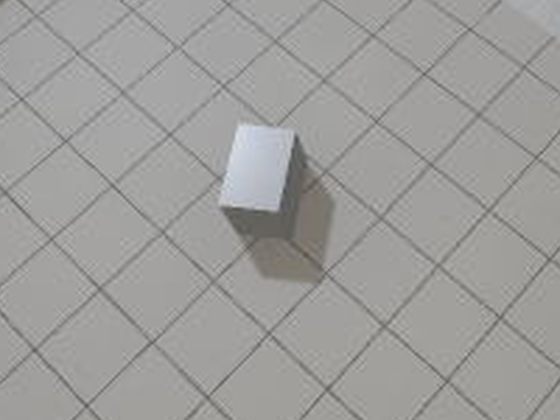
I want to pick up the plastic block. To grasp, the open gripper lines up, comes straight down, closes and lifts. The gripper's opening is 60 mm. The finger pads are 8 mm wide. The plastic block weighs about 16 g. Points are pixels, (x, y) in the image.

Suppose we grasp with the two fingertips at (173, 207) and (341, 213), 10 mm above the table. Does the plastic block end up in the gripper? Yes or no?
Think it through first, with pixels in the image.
Way in: clear.
The fingers overlap it by 18 mm from their tips.
Width at the pads: 20 mm
Once gripped, the pads press on it head-on.
Weight: about 16 g
Center of mass: (266, 183), 9 mm horizontally from the middle of where it's gripped
The pads can hold that.
Answer: Yes
